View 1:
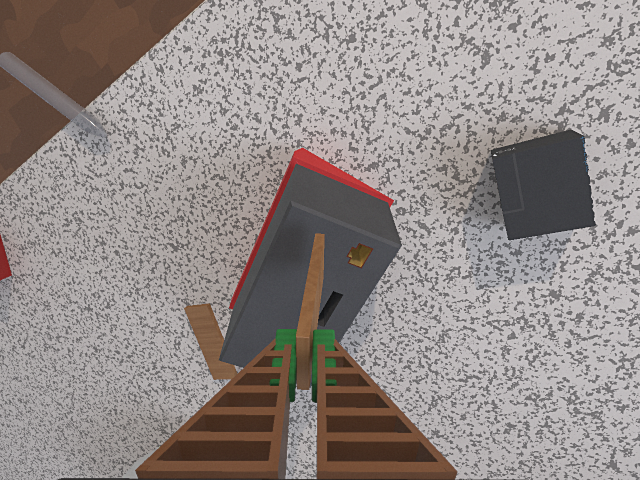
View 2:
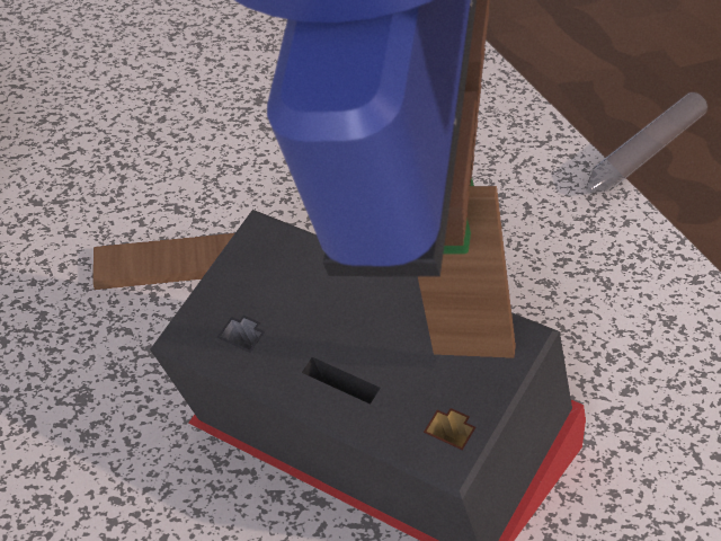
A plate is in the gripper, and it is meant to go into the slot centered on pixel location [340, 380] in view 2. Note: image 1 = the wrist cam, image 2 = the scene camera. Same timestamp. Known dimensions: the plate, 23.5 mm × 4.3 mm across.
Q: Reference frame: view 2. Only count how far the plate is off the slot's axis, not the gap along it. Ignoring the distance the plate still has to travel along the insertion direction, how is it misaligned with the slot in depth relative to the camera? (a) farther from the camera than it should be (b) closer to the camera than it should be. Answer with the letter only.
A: b

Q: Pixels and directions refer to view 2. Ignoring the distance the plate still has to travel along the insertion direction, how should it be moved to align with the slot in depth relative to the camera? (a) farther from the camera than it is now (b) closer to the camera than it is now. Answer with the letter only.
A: a

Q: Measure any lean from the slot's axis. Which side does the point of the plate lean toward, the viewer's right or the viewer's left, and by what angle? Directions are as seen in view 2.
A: The viewer's left, 4°

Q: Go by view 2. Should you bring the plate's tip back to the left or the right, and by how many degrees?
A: The right, 4°

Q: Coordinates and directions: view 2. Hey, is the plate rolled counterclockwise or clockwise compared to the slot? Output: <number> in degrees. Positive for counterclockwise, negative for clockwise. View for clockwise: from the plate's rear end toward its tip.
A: 23

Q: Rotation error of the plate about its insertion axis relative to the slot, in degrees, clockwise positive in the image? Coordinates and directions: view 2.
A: -23

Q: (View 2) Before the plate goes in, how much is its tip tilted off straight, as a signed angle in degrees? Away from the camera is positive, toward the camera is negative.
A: -3°

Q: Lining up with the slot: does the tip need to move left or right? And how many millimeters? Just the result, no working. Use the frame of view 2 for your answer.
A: left, 41 mm

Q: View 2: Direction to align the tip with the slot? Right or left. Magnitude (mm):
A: left, 41 mm
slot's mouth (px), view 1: (328, 309)
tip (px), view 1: (319, 255)
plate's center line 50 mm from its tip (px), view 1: (309, 323)
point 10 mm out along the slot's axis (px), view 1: (328, 321)
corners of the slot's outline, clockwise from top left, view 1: (333, 290), (343, 294), (324, 327), (314, 323)
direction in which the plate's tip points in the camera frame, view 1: [0.07, -0.48, 0.87]
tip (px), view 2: (474, 350)
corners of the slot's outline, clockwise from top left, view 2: (312, 356), (380, 387), (370, 404), (301, 372)
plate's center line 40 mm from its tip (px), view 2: (460, 266)
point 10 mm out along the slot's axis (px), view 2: (333, 364)
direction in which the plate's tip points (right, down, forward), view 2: [0.16, 0.61, 0.78]
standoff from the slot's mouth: 11 mm
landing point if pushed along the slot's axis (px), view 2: (479, 367)
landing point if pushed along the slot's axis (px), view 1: (319, 244)

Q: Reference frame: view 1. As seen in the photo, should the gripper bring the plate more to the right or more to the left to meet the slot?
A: It should bring it more to the right.

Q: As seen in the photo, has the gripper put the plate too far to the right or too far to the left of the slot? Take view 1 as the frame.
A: It has put it too far to the left.
